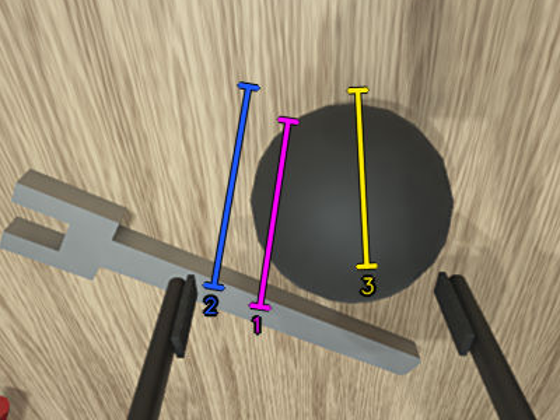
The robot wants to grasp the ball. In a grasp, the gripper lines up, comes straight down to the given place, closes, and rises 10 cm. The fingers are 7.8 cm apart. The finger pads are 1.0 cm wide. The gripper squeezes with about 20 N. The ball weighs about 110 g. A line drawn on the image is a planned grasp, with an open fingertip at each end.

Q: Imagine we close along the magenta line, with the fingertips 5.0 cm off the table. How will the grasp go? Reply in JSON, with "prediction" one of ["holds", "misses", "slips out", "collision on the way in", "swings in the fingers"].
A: {"prediction": "slips out"}
